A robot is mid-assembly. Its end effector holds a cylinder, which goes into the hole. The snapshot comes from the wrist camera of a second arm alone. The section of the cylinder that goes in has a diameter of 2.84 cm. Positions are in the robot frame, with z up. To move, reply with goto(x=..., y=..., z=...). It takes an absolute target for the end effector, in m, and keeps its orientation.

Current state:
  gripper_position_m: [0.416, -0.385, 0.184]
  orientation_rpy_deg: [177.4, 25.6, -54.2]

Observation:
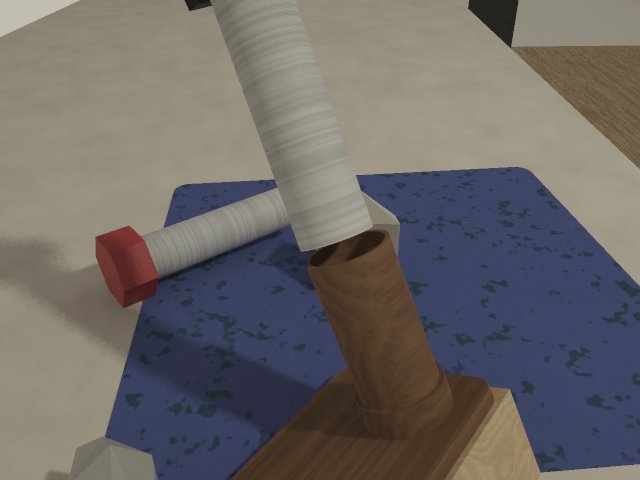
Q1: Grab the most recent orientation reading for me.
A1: [177.4, 25.6, -54.2]
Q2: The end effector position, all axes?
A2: [0.416, -0.385, 0.184]
